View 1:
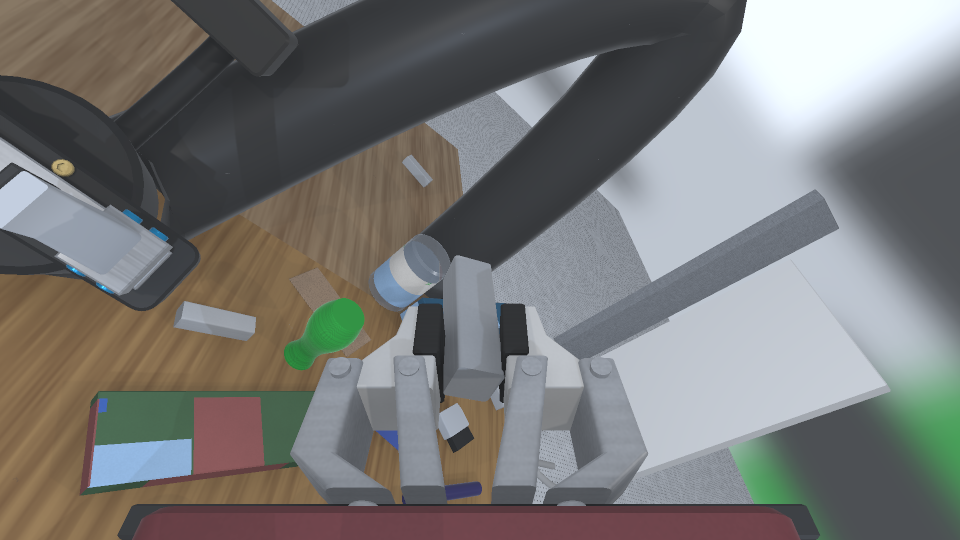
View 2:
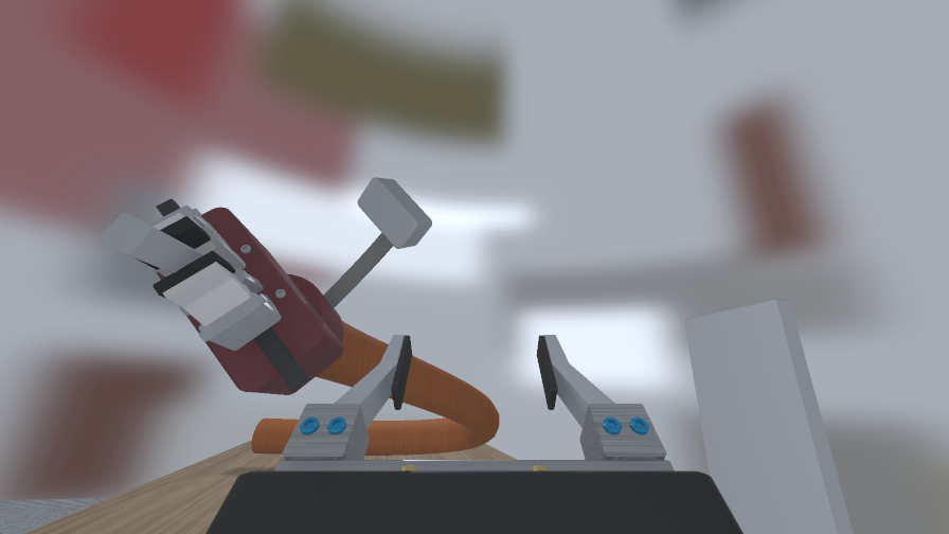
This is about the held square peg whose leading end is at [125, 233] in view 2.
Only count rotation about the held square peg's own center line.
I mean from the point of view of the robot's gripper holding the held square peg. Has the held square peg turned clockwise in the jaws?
yes

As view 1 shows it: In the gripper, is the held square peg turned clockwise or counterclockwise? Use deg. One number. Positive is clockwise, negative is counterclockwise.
+22

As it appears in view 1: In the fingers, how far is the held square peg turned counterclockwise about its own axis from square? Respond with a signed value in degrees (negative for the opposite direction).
-22
